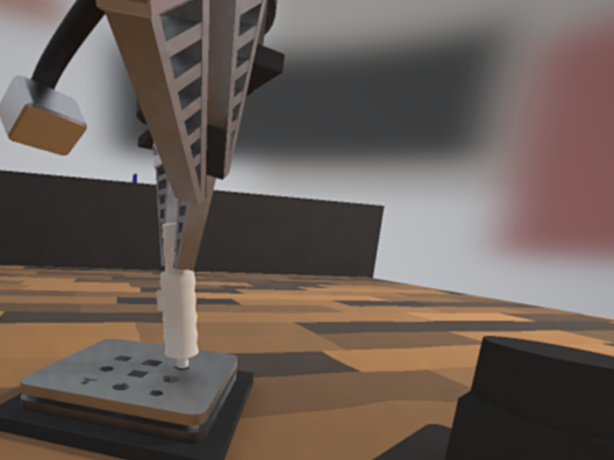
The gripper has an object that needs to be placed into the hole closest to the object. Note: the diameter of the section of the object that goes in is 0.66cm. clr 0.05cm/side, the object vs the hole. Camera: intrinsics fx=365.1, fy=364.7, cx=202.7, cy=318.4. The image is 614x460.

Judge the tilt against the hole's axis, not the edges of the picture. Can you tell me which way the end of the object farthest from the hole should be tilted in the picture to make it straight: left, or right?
Right
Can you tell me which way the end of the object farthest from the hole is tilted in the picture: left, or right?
Left
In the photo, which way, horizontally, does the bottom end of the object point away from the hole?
Right
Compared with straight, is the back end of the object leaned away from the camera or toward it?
Toward the camera
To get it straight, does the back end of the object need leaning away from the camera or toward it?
Away from the camera
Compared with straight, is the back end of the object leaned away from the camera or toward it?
Toward the camera
